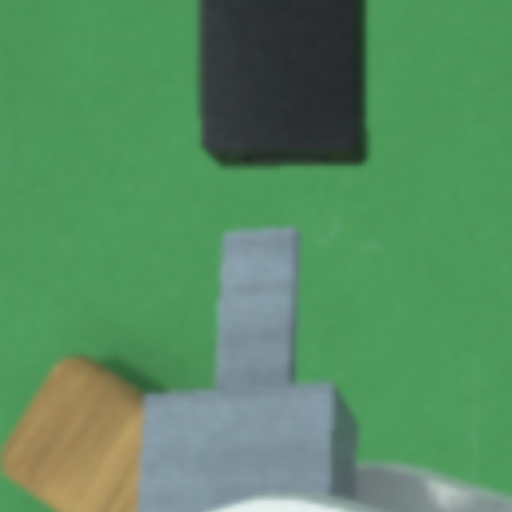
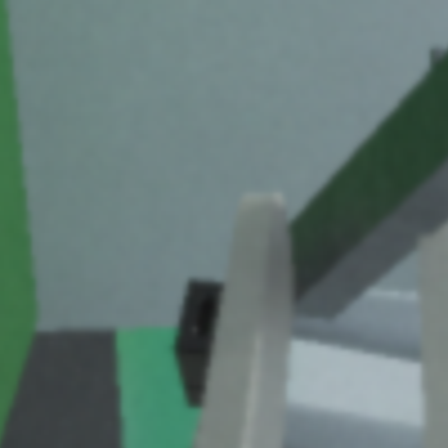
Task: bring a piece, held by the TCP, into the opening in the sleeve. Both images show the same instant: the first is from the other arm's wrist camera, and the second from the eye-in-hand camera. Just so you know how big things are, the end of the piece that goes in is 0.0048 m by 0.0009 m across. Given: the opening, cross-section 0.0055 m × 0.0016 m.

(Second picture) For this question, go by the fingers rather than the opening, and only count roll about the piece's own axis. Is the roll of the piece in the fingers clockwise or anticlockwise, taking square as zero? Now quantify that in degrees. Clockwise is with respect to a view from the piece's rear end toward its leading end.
Unclear from this view: probably between 5.0° clockwise and 24.0° anticlockwise. A closer look or another angle would help.

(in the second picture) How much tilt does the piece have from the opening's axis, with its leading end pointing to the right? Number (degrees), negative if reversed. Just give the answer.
-19.9

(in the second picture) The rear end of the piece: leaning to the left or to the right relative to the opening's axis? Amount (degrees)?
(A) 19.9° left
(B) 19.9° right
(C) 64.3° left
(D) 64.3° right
B

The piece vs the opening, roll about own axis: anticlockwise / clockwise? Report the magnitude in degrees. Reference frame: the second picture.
Can't tell exactly from this view: somewhere between 10.0° clockwise and 18.0° anticlockwise. A closer look or another angle would help.

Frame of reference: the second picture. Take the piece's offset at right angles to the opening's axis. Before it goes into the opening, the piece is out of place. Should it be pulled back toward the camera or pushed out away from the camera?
Pushed out

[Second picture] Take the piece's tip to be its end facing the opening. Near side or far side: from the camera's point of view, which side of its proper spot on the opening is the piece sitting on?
Near side

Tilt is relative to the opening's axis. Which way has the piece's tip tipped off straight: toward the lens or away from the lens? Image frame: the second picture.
Away from the lens, by 5.8°.

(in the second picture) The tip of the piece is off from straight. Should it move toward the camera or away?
toward

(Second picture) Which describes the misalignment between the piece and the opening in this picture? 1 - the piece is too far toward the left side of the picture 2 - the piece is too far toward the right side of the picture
2

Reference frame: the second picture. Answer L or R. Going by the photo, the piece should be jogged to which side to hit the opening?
L
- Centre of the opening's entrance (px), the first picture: (285, 158)
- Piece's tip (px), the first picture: (262, 233)
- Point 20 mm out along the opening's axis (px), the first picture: (289, 464)
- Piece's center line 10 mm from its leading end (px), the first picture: (254, 382)
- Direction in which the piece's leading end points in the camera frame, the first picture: [-0.02, -0.94, 0.35]
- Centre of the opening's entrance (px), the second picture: (204, 315)
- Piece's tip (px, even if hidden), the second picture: (276, 304)
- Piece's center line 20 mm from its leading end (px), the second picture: (335, 247)
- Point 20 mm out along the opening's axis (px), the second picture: (193, 250)
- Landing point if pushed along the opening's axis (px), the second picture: (277, 322)
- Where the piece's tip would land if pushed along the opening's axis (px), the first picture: (260, 129)
